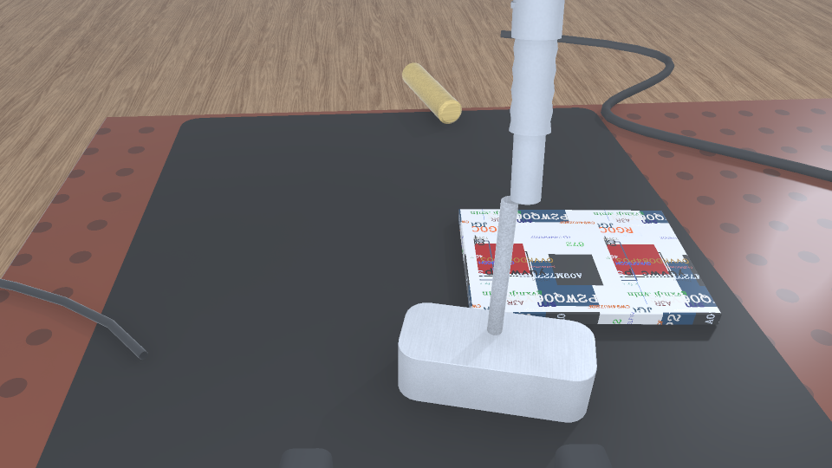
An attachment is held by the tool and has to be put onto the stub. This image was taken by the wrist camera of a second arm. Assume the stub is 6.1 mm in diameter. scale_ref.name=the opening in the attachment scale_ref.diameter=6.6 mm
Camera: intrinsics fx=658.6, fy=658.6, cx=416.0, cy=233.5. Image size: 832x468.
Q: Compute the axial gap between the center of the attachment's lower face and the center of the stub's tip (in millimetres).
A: 1.7 mm
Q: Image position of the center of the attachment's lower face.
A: (525, 199)
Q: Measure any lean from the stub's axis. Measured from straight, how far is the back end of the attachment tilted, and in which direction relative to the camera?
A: 12°, away from the camera
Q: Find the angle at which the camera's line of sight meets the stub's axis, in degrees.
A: 58°
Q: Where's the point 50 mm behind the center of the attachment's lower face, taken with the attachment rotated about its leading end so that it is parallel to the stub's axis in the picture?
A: (544, 58)
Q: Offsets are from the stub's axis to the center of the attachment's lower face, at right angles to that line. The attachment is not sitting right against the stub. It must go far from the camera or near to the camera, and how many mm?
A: Far from the camera, by 1.6 mm.
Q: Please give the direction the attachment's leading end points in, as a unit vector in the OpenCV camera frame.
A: [0.00, 0.92, 0.39]
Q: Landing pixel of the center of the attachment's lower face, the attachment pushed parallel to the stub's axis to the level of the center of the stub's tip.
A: (524, 203)
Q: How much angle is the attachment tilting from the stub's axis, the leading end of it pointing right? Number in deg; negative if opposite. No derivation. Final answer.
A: 3
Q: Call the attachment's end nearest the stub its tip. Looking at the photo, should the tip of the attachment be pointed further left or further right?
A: It should be pointed further left.
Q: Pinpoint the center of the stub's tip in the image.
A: (510, 199)
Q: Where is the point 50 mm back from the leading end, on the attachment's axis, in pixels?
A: (535, 49)
